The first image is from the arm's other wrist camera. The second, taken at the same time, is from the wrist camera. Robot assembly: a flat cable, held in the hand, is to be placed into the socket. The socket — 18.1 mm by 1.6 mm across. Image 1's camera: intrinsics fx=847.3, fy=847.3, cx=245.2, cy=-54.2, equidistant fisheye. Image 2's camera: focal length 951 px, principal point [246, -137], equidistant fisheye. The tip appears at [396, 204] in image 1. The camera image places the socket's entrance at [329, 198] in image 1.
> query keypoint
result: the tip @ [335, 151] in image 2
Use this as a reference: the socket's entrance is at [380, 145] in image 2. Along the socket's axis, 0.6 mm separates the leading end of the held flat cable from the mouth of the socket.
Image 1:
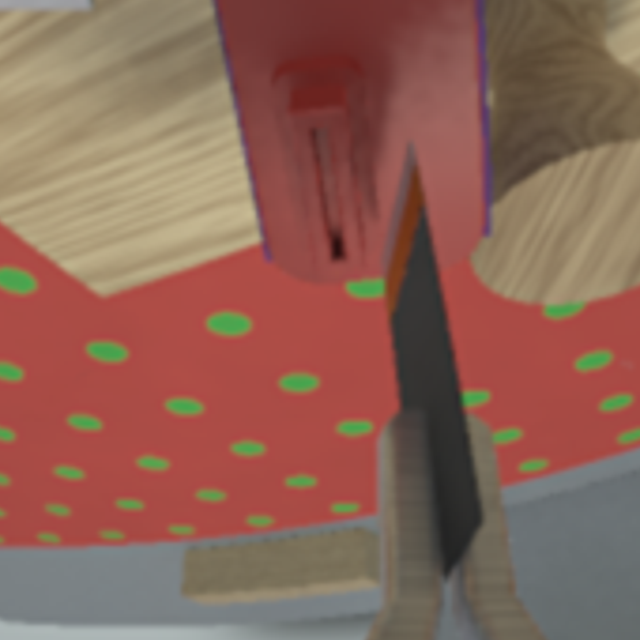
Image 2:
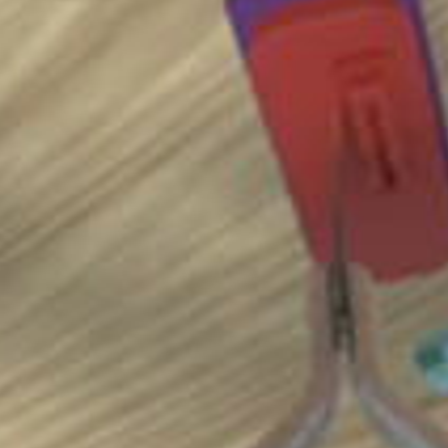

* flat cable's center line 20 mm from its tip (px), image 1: [418, 346]
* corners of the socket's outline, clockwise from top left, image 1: [311, 130], [327, 128], [345, 259], [331, 261]
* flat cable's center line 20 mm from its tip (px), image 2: [337, 233]
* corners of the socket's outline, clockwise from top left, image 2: [363, 102], [373, 100], [396, 185], [386, 188]
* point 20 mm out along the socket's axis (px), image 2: [393, 231]
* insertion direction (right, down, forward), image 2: [0.02, -0.36, 0.93]
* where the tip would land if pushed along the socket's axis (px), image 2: [335, 149]
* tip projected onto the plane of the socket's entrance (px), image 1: [396, 201]
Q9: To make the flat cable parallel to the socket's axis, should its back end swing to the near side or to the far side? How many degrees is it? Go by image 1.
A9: 3 degrees to the near side
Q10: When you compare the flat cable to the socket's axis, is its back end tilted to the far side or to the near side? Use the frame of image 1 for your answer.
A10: far side
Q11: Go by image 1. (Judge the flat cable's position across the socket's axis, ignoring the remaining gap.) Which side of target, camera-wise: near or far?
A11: Far.
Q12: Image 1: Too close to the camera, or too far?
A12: Too far.
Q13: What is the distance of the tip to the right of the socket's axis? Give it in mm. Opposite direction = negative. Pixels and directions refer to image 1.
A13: 7
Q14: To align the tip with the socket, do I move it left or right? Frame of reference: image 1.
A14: left
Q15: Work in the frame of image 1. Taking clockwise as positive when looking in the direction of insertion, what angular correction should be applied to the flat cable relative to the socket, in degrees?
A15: -14°
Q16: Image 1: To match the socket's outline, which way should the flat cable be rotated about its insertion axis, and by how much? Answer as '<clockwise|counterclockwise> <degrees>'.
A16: counterclockwise 14
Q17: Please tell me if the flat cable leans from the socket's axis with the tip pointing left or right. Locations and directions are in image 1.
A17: left
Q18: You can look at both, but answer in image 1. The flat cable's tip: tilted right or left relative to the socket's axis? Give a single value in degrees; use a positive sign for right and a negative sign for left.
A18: -2
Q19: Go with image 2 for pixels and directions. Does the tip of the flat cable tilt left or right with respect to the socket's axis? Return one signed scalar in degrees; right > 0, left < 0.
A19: 2
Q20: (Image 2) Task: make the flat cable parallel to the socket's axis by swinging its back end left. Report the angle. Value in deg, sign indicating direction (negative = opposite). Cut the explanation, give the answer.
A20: -2
